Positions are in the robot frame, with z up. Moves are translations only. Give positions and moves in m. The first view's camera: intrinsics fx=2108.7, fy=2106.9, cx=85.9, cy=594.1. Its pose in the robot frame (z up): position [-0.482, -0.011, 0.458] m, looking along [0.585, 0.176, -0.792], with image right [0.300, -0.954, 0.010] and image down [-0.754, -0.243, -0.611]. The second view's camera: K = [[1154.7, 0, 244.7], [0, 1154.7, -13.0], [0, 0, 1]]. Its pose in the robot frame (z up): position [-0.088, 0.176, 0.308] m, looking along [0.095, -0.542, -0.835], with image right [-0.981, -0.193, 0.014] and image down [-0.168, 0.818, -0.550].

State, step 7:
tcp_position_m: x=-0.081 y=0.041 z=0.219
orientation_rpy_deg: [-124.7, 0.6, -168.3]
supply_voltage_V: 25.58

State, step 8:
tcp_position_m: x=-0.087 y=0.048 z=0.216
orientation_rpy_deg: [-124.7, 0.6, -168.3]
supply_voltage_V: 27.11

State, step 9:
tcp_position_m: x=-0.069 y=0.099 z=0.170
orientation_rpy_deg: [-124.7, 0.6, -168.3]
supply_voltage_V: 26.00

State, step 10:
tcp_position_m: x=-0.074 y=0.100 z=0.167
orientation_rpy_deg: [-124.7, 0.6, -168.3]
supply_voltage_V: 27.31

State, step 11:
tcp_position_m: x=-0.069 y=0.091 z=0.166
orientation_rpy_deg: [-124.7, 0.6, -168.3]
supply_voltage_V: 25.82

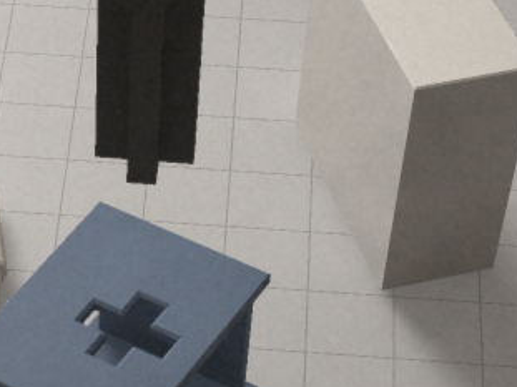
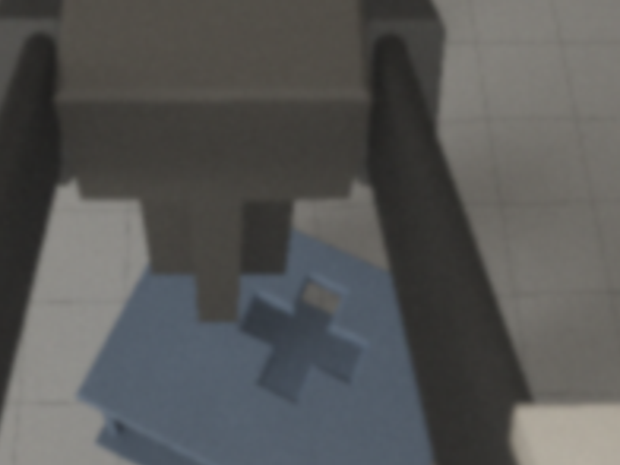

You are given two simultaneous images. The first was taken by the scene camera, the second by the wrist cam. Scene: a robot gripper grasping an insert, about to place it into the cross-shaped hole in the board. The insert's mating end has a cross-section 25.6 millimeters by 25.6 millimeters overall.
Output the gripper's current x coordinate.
-0.069 m

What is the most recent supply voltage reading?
25.82 V

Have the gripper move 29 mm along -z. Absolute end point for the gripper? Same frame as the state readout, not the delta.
x=-0.069 y=0.091 z=0.137
